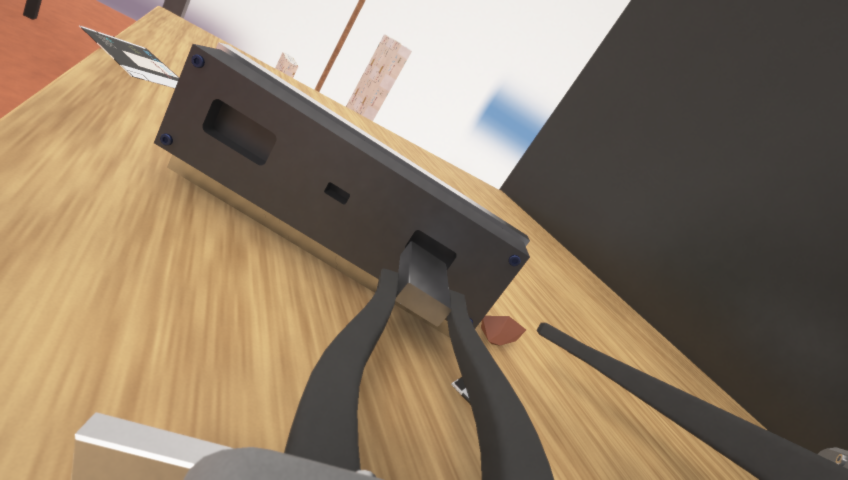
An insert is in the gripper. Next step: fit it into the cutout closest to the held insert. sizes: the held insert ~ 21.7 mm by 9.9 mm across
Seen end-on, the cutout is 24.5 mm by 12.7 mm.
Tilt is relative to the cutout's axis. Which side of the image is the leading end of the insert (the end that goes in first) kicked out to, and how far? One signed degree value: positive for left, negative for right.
5.9°
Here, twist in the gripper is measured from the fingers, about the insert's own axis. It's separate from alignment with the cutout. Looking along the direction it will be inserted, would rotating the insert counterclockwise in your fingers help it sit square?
Yes
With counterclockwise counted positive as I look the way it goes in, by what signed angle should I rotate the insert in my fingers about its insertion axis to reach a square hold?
15.5°
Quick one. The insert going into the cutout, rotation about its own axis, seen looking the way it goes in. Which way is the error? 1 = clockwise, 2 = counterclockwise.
1
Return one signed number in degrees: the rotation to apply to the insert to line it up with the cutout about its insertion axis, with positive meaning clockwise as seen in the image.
-4.1
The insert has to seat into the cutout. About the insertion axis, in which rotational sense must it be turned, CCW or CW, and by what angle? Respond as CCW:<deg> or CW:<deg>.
CCW:4.1
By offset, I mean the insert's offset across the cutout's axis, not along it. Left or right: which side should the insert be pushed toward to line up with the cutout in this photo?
right
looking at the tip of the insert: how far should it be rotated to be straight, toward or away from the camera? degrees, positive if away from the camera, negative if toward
+2.7°
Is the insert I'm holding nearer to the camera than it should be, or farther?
It's farther than it should be.
